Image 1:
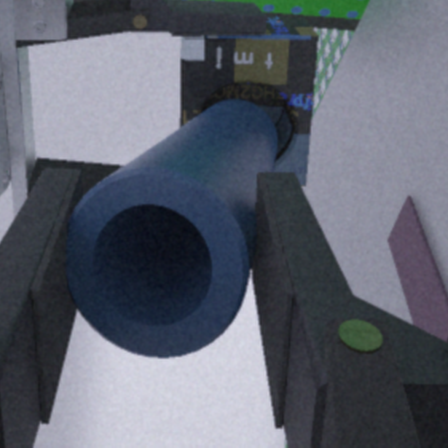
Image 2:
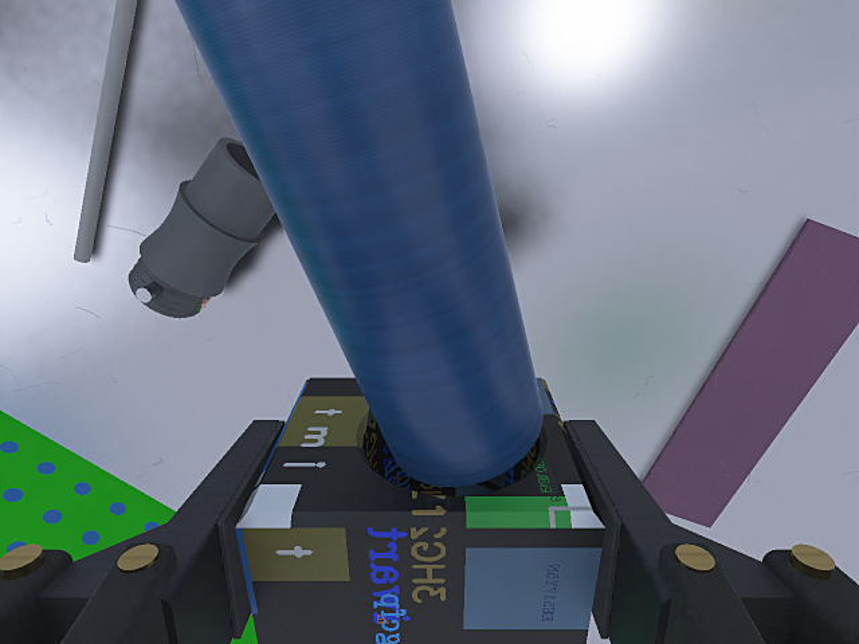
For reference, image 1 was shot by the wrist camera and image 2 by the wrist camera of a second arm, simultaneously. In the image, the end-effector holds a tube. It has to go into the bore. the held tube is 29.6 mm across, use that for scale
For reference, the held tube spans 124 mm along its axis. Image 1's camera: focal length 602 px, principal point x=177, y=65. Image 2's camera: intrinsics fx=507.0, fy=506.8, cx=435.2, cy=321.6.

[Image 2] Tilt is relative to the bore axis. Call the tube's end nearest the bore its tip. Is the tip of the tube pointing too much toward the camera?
No

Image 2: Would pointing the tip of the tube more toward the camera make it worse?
No

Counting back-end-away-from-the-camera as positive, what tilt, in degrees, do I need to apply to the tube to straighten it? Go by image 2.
12 degrees

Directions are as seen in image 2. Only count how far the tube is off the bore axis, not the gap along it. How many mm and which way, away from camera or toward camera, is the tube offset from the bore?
4.1 mm toward the camera.

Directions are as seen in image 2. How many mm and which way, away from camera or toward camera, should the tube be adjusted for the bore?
4.1 mm away from the camera.

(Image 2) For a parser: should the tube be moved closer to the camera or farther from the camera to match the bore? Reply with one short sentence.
It should be moved farther from the camera.

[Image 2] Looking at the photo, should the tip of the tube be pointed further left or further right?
It should be pointed further left.

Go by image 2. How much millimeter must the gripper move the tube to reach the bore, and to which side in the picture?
2.5 mm to the left
